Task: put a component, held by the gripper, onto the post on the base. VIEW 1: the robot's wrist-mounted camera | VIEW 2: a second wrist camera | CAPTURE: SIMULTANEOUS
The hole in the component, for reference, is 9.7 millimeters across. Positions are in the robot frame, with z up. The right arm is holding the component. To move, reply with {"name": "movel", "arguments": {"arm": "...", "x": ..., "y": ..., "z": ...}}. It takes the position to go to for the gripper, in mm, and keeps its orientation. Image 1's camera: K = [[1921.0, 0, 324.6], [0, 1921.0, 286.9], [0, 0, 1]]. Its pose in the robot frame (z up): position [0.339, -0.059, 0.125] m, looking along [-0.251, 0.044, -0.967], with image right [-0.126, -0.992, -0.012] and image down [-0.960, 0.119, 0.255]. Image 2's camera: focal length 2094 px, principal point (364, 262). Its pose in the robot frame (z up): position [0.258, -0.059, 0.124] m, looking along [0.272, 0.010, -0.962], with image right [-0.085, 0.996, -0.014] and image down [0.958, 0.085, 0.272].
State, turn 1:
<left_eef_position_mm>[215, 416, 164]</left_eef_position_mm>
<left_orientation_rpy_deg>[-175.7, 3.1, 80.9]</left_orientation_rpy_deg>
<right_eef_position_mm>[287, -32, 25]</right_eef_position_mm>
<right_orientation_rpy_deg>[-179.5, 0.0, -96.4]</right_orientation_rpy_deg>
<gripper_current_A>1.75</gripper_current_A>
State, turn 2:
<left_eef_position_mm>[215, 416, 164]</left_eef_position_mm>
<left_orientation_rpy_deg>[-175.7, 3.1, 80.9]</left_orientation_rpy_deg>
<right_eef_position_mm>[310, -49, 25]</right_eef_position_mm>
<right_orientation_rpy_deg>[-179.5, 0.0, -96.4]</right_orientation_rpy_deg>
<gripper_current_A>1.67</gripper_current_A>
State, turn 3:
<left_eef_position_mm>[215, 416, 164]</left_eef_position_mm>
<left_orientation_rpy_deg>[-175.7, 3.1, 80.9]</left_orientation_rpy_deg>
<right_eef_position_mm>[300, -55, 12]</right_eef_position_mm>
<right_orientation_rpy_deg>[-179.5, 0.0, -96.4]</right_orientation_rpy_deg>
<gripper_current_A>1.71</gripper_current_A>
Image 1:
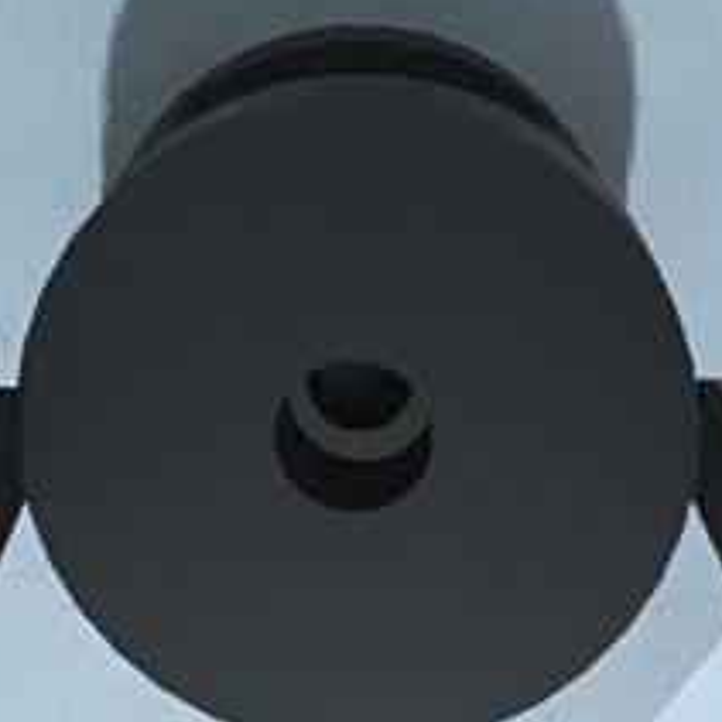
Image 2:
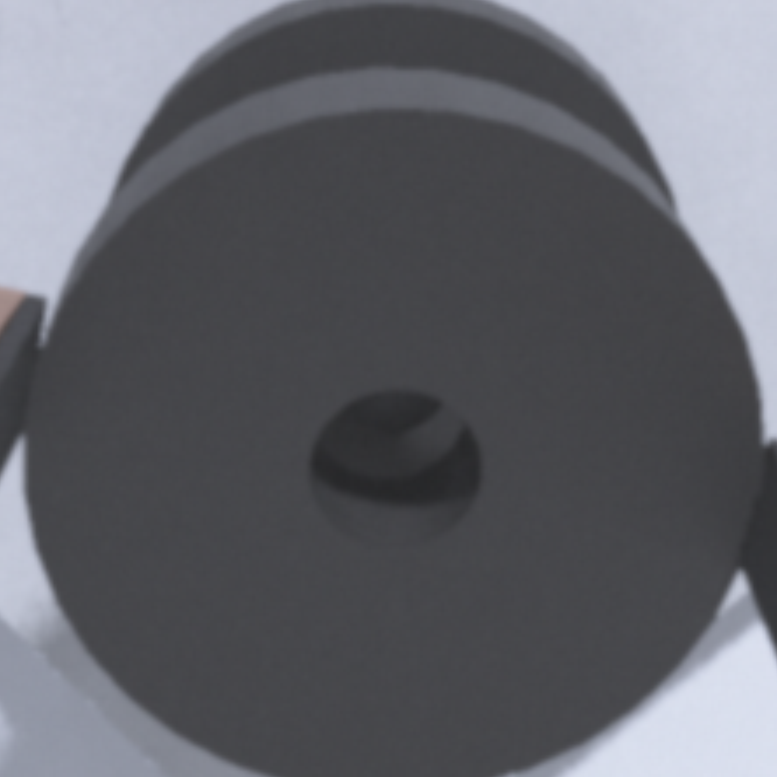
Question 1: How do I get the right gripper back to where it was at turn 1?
{"name": "movel", "arguments": {"arm": "right", "x": 287, "y": -32, "z": 25}}

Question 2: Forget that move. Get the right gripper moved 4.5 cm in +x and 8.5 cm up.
{"name": "movel", "arguments": {"arm": "right", "x": 345, "y": -55, "z": 97}}
